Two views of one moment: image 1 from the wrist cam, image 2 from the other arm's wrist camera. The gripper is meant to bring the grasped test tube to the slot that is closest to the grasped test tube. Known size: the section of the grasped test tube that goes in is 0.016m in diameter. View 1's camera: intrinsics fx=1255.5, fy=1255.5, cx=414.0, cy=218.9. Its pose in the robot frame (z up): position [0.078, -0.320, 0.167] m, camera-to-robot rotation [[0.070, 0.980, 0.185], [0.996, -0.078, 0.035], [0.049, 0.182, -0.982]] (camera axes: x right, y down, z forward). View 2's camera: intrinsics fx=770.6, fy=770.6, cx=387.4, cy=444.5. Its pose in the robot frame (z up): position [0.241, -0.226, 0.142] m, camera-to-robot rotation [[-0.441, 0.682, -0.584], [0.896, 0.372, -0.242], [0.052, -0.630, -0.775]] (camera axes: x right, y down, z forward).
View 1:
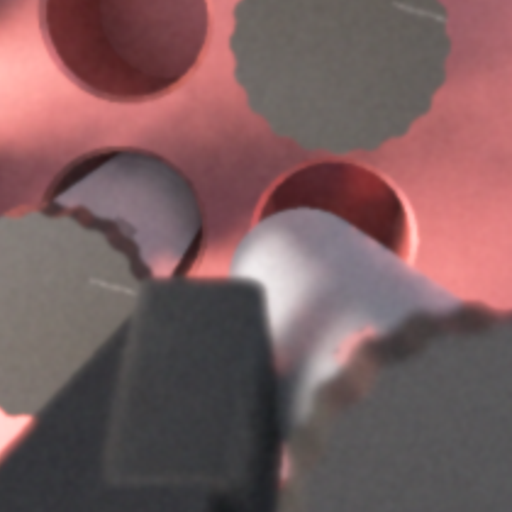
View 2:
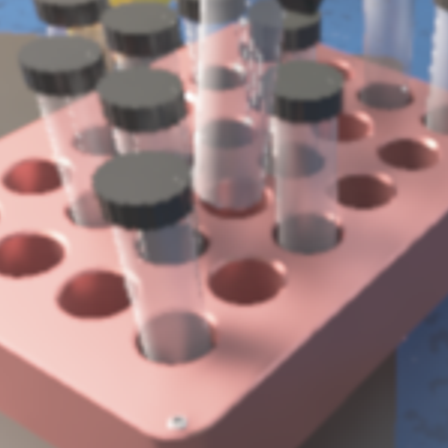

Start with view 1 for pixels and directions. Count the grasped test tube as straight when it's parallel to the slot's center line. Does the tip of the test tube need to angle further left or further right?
Further right

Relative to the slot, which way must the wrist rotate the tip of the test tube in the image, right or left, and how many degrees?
Right, 9 degrees

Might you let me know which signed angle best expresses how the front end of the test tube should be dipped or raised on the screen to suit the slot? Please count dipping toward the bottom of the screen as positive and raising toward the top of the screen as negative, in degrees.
-4°

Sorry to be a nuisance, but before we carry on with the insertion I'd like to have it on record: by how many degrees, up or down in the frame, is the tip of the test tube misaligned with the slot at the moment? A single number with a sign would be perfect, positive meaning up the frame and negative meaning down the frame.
-4°

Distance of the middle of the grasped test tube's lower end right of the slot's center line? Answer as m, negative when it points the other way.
-0.003

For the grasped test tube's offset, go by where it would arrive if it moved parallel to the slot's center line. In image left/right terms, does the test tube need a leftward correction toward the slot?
No
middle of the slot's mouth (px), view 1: (334, 239)
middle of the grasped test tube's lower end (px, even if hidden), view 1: (301, 281)
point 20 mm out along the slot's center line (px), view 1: (331, 274)
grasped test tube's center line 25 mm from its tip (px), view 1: (336, 324)
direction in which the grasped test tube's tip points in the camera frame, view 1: [-0.21, -0.10, 0.97]
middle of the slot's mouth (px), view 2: (246, 279)
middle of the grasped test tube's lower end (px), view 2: (228, 190)
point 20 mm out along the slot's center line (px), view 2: (239, 214)
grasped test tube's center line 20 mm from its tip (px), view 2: (234, 113)
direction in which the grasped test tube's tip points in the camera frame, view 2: [-0.23, 0.60, 0.77]
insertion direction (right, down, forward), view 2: [-0.05, 0.63, 0.77]
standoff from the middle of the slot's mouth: 0.025 m
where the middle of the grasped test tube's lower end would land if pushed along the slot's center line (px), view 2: (238, 274)
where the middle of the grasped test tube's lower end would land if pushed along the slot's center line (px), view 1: (309, 236)

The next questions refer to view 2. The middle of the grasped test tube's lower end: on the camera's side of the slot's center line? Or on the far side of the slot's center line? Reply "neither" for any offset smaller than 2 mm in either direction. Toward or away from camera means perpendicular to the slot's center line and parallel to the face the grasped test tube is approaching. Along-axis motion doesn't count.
far side

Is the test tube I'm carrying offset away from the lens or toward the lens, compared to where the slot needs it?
It's offset away from the lens.
